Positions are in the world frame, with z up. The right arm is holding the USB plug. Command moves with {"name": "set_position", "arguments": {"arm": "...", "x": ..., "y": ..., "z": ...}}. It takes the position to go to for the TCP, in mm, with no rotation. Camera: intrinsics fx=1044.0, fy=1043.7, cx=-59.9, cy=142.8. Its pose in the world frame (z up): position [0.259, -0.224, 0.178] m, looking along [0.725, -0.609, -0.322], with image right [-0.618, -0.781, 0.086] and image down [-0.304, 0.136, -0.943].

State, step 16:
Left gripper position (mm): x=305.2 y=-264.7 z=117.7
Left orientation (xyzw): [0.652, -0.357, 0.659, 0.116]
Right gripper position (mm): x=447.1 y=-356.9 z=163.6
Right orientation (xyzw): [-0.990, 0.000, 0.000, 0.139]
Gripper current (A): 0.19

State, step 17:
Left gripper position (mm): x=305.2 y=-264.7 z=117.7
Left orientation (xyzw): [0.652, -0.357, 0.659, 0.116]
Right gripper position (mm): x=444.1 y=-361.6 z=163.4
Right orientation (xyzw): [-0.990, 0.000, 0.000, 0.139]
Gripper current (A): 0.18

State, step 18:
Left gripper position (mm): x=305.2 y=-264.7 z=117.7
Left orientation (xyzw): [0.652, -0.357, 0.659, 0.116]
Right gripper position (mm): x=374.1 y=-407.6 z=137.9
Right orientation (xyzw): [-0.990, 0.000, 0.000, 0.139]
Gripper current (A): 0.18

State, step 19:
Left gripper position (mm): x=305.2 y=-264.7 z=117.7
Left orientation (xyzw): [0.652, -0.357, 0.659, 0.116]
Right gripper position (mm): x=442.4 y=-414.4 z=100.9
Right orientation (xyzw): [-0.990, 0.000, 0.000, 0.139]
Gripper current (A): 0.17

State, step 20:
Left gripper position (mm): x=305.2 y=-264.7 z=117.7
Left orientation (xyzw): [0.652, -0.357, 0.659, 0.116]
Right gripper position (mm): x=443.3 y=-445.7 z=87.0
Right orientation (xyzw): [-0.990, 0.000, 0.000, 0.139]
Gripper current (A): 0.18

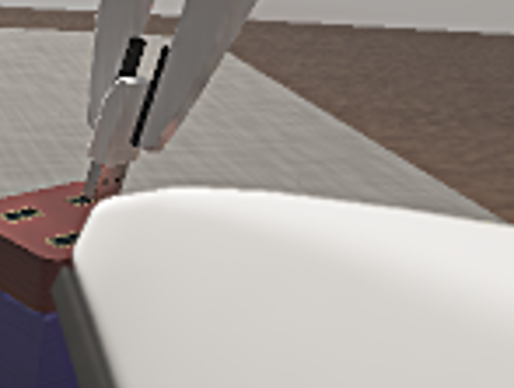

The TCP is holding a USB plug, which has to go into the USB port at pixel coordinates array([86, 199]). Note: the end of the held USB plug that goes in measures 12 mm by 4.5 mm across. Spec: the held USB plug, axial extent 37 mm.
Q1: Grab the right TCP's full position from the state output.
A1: x=443.3 y=-445.7 z=87.0
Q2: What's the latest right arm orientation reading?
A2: [-0.990, 0.000, 0.000, 0.139]
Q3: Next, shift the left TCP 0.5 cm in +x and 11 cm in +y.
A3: {"name": "set_position", "arguments": {"arm": "left", "x": 310.2, "y": -154.7, "z": 117.7}}
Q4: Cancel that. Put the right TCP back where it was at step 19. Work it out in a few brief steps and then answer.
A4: Now at x=443.3 y=-445.7 z=87.0
Move by x=-0.9 y=31.3 z=13.9
x: 443.3 - 0.9 = 442.4
y: -445.7 + 31.3 = -414.4
z: 87.0 + 13.9 = 100.9
Answer: {"name": "set_position", "arguments": {"arm": "right", "x": 442.4, "y": -414.4, "z": 100.9}}
